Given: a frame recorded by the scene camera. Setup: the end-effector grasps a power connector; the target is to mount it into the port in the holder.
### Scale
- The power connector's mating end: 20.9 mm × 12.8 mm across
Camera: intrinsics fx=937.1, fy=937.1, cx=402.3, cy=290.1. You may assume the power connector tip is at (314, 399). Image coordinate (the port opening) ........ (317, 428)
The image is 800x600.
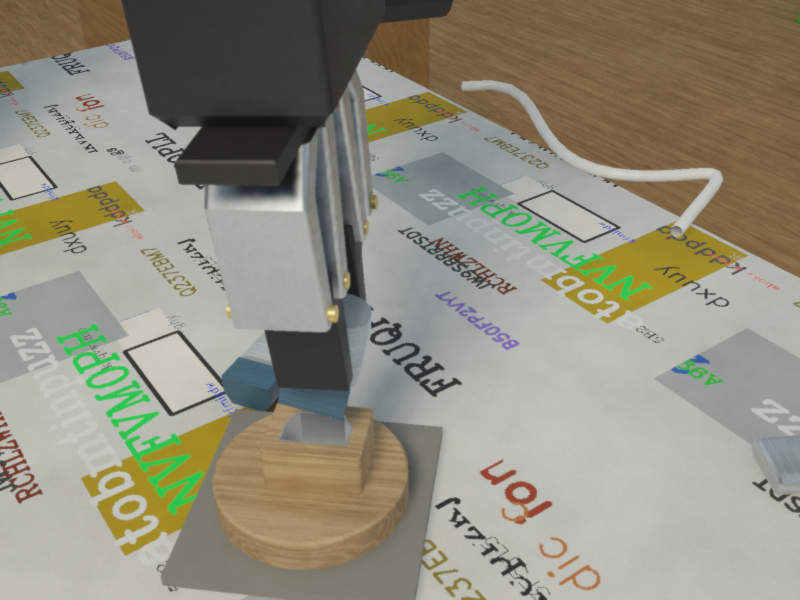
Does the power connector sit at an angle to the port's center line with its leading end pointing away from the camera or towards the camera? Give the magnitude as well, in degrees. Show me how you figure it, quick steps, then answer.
If it were straight, the power connector would be seen about 50° from end-on
It's seen about 47° from end-on
Its rear end leans 50 - 47 = 3° towards the camera, so its leading end points away from the camera
Answer: Away, 3°
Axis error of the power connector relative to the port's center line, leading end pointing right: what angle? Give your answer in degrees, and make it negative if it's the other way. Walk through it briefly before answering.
Leading end at (314, 399)
10 mm back along its center line: (319, 375)
If it were straight, that would be at (312, 374)
The difference has a component of 6.9 px right
At about 3.22 px/mm, that's 6.9 / 3.22 = 2.1 mm
Its rear end leans asin(2.1 / 10) = 12° that way, so its leading end points left
Answer: -12
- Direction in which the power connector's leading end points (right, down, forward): [-0.20, 0.79, 0.57]
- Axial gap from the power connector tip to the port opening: 12.5 mm
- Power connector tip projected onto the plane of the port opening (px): (317, 428)
